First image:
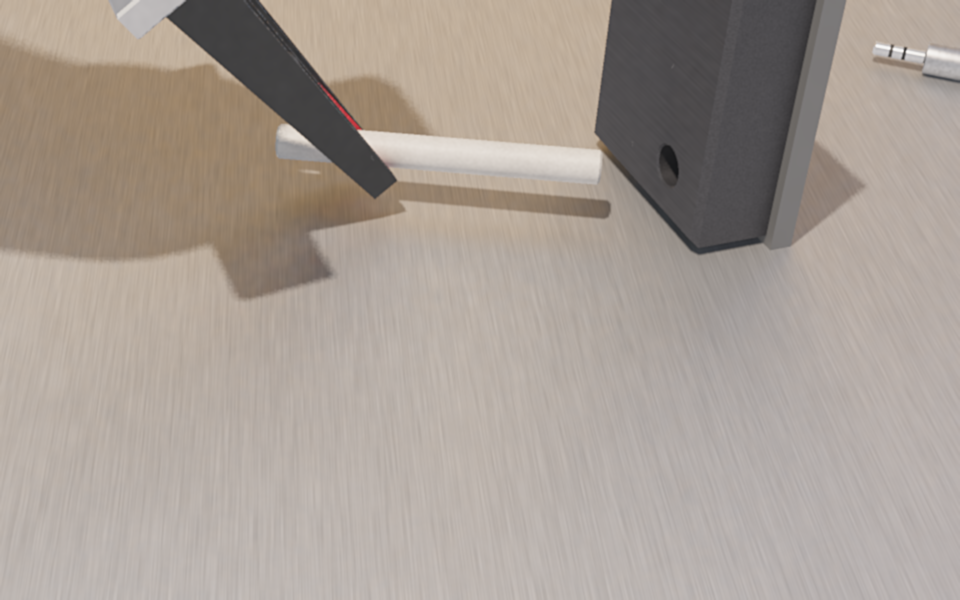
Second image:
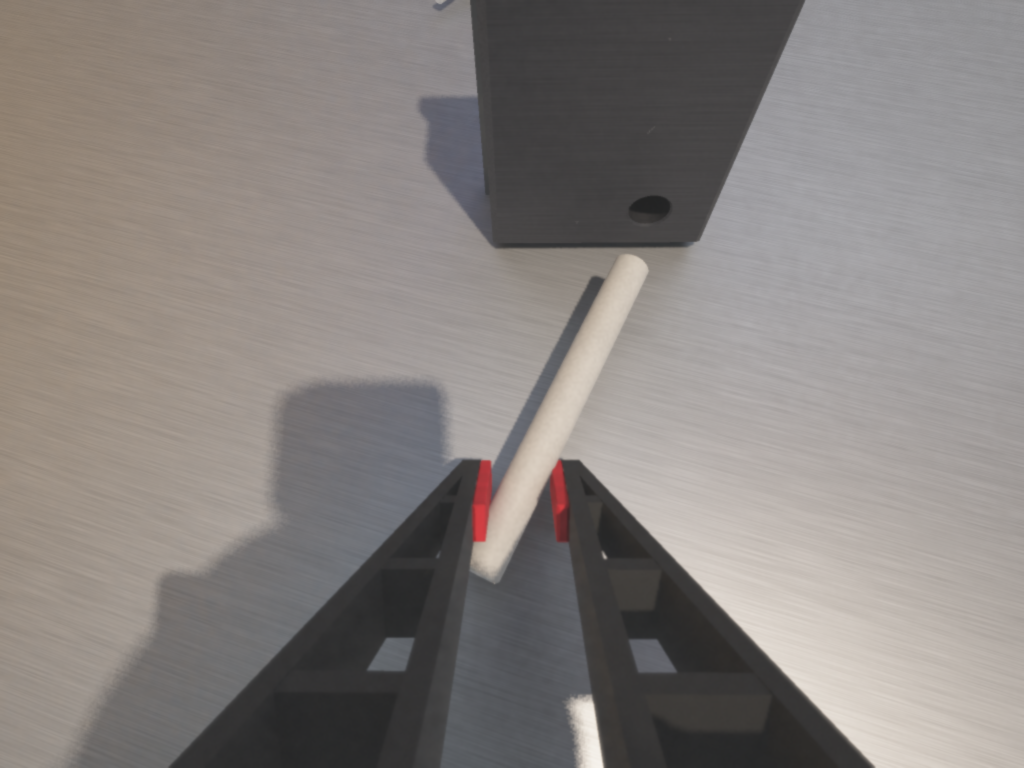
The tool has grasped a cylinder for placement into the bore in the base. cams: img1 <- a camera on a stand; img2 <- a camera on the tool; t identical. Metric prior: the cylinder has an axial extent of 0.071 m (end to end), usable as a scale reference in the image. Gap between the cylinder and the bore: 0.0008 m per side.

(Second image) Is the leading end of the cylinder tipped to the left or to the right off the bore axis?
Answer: Right

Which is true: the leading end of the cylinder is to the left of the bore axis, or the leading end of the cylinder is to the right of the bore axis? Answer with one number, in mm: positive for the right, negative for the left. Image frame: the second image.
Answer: -5

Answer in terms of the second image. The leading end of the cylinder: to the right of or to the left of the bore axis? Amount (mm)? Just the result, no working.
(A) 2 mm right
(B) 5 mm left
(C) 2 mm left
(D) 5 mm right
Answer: B
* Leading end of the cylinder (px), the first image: [600, 167]
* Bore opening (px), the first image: [667, 165]
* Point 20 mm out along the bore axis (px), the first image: [585, 179]
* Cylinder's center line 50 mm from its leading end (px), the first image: [373, 148]
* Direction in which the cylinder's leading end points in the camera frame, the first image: [1.00, 0.08, -0.02]
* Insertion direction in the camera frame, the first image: [0.92, -0.17, 0.35]
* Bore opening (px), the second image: [649, 211]
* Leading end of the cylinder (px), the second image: [632, 264]
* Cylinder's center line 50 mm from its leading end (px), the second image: [531, 467]
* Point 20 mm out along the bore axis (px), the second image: [658, 286]
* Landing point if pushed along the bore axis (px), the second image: [627, 214]
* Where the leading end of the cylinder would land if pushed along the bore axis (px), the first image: [656, 158]

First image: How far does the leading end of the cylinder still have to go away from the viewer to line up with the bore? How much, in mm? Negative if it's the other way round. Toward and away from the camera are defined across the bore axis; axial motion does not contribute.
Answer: -4
